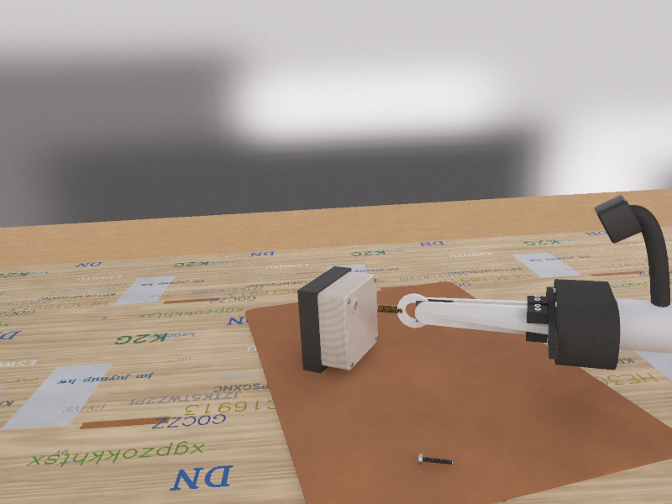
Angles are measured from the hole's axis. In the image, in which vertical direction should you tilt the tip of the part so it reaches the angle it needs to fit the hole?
Up

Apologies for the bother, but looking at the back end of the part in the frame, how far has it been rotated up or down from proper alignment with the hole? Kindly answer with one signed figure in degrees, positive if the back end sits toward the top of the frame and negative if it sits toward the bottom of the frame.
+3°

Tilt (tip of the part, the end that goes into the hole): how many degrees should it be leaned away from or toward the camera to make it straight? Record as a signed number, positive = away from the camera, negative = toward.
7°

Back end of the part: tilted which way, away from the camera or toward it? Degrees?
Away from the camera, 7°
